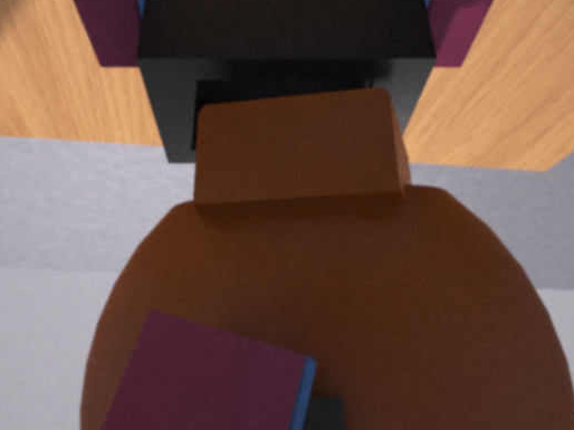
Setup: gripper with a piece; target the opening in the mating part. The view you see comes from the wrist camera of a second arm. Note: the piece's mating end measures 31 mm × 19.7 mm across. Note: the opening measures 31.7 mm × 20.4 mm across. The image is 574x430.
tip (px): [301, 129]
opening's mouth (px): [282, 118]
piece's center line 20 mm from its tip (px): [304, 264]
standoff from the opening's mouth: 0.54 cm
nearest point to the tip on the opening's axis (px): [283, 148]
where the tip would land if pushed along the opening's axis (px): [299, 98]
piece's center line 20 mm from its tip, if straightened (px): [306, 261]
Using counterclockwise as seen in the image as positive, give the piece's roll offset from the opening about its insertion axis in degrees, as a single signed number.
12
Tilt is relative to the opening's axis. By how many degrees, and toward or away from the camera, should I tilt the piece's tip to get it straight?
5 degrees, away from the camera.
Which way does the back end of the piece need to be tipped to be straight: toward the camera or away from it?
The back end needs to be tipped toward the camera.
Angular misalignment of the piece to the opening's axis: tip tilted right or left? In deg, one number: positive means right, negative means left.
1
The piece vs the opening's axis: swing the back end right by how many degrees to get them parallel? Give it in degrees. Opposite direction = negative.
1
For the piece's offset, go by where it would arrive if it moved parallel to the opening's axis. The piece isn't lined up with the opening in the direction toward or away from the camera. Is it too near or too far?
Too near
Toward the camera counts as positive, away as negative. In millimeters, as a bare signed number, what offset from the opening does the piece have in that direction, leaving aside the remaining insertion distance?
5.3
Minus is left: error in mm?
2.7 mm
